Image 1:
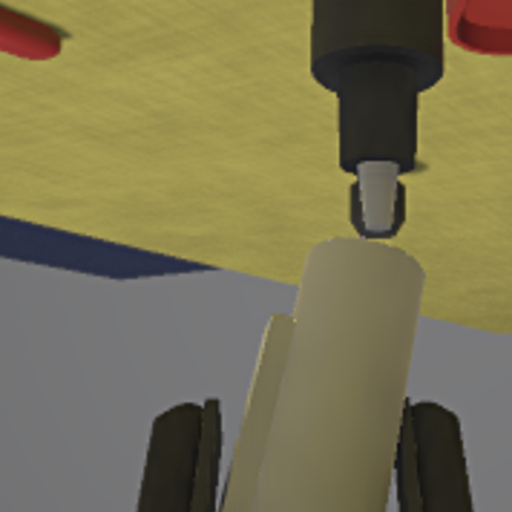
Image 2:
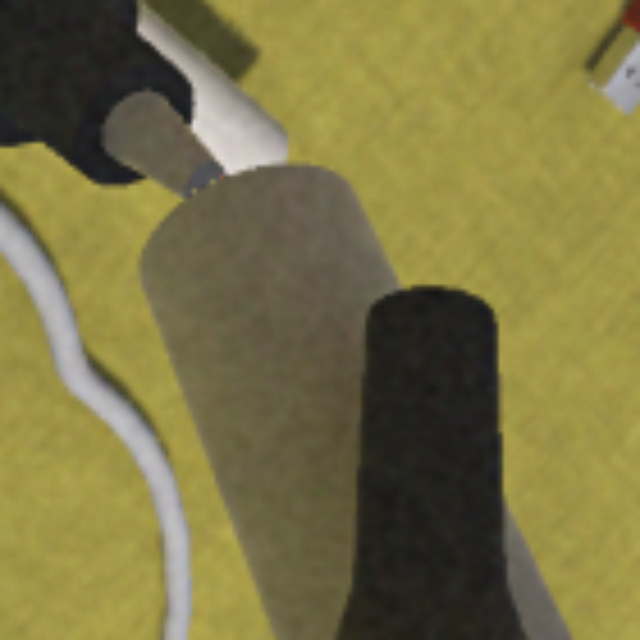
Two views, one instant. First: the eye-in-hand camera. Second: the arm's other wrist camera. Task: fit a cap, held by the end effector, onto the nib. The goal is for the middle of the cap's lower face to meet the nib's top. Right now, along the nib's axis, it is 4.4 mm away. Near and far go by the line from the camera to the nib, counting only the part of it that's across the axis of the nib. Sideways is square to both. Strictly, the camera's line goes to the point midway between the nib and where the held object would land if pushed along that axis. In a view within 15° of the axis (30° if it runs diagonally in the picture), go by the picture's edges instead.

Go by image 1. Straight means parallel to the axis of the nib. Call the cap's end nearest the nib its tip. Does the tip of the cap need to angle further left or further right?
Further left

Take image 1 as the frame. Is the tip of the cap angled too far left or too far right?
Too far right

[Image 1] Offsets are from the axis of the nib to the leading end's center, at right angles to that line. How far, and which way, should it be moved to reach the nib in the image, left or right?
1.4 mm right

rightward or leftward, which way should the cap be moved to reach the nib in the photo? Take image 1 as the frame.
rightward

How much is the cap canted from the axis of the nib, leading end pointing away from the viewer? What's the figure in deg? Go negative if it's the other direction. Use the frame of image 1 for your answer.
+18

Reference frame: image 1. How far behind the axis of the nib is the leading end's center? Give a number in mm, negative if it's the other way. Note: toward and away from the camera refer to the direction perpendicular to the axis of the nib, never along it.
-0.1
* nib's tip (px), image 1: (378,228)
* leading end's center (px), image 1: (366,267)
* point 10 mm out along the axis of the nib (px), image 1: (378,317)
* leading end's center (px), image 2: (250,239)
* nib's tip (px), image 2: (205,183)
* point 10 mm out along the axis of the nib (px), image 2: (310,271)
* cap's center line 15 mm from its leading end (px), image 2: (341,449)
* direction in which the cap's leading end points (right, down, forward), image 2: [-0.43, -0.72, 0.55]
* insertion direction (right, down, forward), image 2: [-0.71, -0.48, 0.52]
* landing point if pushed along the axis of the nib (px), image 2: (205,201)
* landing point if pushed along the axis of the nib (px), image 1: (366,228)

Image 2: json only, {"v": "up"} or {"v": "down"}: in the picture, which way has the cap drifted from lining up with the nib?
{"v": "down"}

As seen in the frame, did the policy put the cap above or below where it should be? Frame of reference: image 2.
Below
